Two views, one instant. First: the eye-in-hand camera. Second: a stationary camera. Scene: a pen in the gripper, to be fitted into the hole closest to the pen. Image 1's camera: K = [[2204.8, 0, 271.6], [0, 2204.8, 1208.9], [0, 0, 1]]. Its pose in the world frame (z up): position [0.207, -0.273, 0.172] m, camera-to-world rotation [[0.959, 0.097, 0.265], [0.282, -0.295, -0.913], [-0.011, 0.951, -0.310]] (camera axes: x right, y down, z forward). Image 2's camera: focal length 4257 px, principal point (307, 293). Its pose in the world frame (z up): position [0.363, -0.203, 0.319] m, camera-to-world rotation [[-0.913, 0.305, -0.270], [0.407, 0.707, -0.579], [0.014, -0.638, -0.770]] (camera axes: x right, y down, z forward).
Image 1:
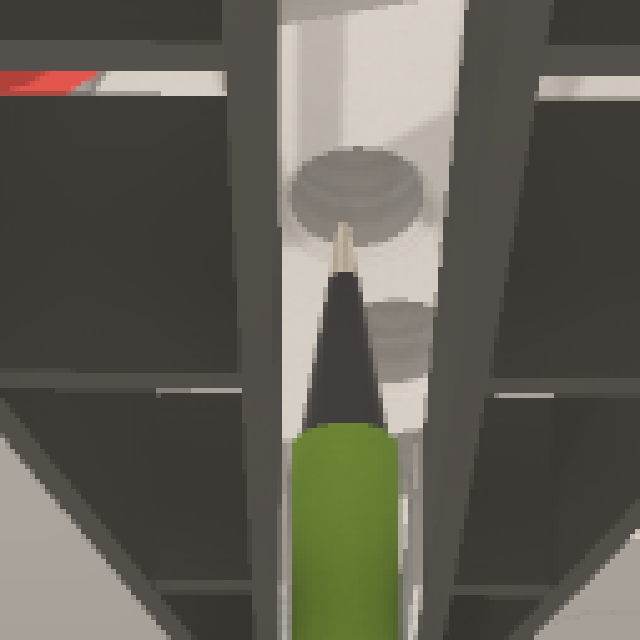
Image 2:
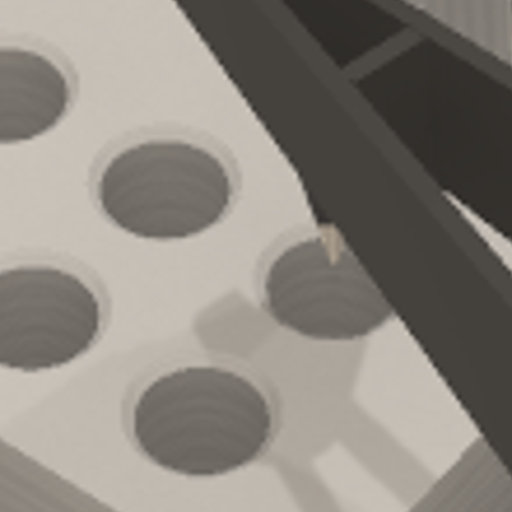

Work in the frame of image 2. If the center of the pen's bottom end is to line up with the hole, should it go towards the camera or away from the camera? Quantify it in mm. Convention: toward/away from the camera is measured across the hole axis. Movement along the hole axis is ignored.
towards, 1.6 mm
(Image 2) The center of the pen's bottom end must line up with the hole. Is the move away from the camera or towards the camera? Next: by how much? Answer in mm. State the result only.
towards, 1.6 mm
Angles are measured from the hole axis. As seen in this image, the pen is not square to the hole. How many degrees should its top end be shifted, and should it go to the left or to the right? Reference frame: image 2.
6 degrees, to the right
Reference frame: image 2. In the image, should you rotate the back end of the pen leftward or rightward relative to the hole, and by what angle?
Rightward, 6°
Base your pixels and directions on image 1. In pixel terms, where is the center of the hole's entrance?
(357, 208)
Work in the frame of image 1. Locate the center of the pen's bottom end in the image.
(343, 225)
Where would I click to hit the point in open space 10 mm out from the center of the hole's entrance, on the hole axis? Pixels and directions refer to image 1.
(357, 301)
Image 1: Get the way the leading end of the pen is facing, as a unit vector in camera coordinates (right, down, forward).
[0.00, -0.99, 0.16]
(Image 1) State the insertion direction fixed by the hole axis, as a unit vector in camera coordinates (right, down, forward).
[0.01, -0.95, 0.31]
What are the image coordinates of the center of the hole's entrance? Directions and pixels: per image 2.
(332, 279)
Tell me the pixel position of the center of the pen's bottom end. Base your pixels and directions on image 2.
(334, 259)
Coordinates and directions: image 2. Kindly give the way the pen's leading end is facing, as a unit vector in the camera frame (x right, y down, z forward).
[0.09, 0.71, 0.69]
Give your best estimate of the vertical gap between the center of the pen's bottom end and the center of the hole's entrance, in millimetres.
0.9 mm
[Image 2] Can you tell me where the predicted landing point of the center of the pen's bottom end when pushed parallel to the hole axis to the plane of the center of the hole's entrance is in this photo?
(334, 265)
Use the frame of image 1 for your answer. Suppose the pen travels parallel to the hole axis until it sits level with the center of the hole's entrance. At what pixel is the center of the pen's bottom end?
(343, 217)
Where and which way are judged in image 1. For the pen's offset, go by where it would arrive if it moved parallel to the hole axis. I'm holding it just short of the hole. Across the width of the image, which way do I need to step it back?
To the right.
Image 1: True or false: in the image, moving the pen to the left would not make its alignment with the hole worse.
False
